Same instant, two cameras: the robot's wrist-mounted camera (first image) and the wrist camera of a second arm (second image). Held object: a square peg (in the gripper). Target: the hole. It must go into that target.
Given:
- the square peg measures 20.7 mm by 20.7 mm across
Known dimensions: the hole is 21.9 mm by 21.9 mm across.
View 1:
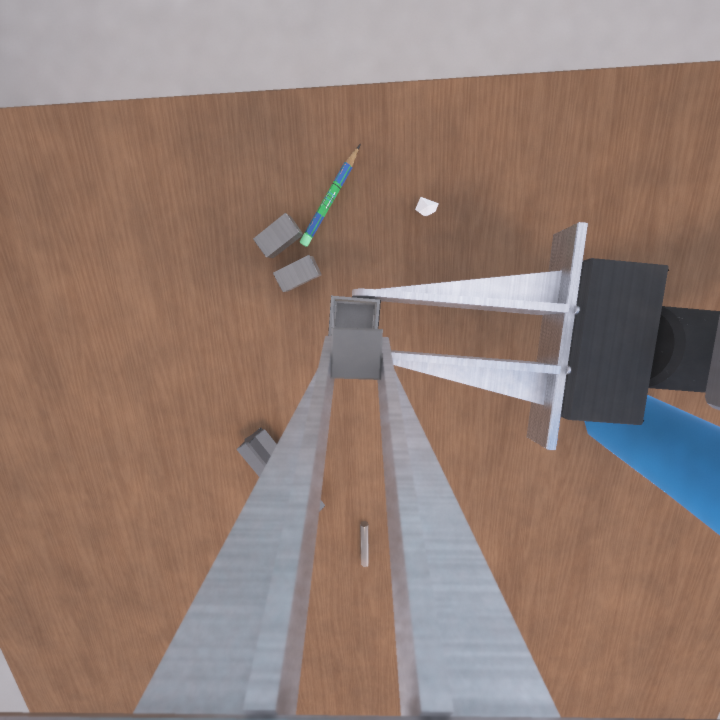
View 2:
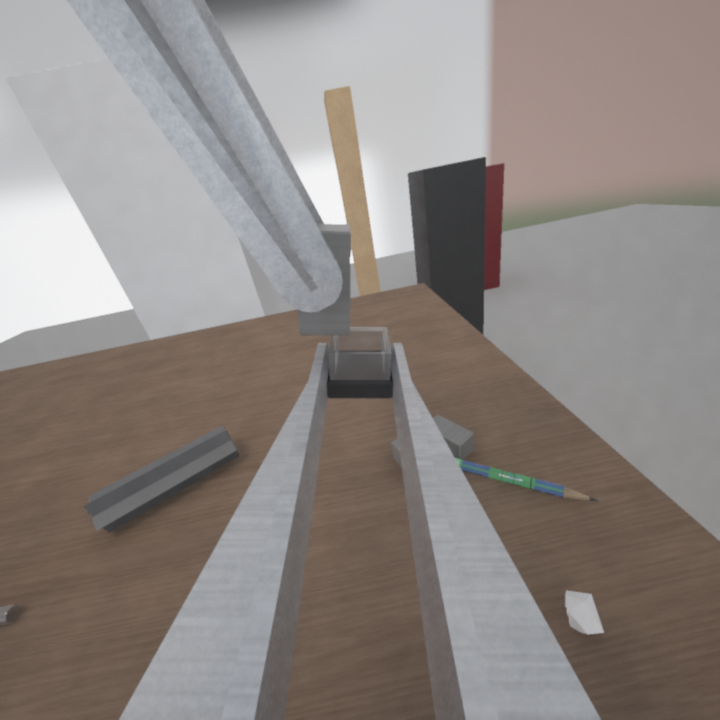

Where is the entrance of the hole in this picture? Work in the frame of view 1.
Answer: (353, 322)

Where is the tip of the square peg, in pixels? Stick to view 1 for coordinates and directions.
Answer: (357, 350)

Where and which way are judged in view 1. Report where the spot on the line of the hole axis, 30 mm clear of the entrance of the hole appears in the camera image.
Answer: (353, 320)

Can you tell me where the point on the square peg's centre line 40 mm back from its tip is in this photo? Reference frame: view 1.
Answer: (356, 353)

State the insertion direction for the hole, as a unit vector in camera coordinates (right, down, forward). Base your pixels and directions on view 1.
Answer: [-0.01, -0.09, 1.00]

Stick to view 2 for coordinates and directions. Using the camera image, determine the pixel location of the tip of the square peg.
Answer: (326, 325)

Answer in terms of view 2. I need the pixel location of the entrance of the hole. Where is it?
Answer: (360, 339)

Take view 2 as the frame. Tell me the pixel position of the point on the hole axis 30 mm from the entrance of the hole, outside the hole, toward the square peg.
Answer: (360, 274)

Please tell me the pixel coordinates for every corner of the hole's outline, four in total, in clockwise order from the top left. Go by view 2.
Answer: (337, 328), (382, 328), (385, 350), (334, 350)

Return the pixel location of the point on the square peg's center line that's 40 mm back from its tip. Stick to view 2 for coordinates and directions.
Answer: (322, 228)

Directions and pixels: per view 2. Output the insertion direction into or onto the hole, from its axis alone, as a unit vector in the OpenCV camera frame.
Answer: [0.00, 0.86, 0.51]

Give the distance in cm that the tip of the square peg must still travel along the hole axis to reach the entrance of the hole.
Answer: 0.81 cm

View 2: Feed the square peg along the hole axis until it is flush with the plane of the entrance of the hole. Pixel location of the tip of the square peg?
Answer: (327, 342)

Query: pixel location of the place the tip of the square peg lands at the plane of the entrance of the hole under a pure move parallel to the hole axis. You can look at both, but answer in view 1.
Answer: (357, 349)

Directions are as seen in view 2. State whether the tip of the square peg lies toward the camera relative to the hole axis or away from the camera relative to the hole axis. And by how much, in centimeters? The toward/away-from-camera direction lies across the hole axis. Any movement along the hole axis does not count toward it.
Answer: toward, 0.21 cm

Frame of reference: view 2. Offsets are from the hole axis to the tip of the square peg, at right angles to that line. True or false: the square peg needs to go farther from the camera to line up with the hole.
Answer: True

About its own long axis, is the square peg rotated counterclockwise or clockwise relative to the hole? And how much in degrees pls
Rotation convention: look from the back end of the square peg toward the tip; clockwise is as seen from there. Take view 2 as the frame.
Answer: counterclockwise, 3°

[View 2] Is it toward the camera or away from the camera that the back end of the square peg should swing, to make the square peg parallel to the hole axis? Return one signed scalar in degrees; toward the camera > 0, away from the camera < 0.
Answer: 0

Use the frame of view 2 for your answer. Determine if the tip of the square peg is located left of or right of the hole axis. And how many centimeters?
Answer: left, 1.51 cm
